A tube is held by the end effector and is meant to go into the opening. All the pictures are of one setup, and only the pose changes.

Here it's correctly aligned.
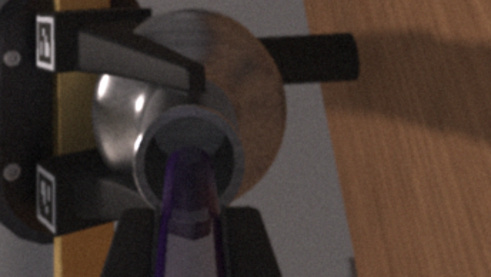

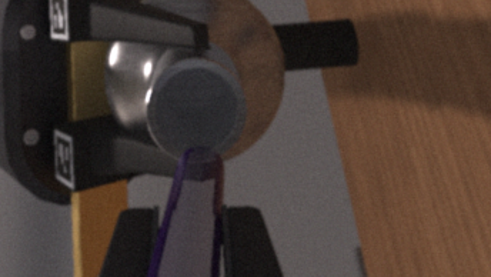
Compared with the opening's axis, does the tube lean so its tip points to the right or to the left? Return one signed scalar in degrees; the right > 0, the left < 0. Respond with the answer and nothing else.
4.5
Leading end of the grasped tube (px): (200, 170)

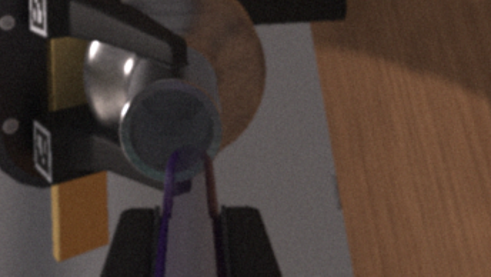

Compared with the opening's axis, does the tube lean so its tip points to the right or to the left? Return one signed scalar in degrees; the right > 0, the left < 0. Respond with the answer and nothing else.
0.4
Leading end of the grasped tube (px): (189, 170)

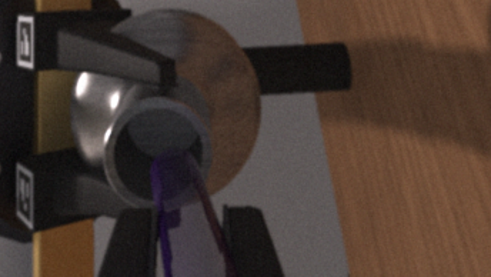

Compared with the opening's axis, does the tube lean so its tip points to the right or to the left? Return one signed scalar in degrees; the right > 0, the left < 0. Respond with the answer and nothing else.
-6.5
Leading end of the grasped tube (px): (174, 172)

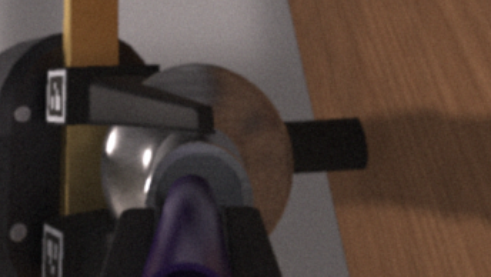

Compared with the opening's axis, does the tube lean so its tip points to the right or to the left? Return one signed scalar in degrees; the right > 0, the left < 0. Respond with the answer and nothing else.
0.7
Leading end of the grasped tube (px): (191, 200)

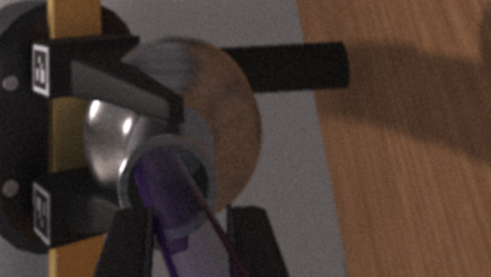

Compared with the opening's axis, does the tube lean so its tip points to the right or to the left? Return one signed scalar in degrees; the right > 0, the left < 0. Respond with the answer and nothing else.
-12.4
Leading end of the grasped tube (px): (159, 172)

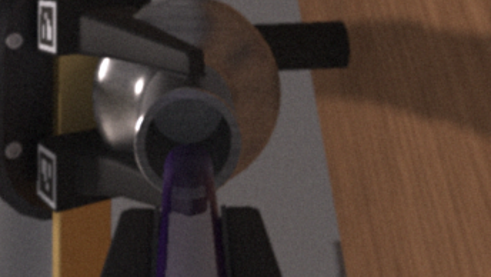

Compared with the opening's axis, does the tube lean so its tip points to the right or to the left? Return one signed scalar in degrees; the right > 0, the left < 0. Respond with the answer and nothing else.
0.0
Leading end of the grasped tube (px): (188, 167)

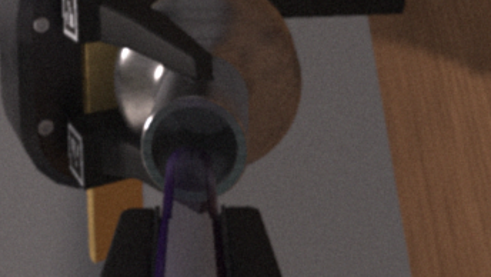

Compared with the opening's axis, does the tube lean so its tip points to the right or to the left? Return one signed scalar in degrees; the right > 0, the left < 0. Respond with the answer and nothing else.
-4.0
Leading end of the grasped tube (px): (189, 170)
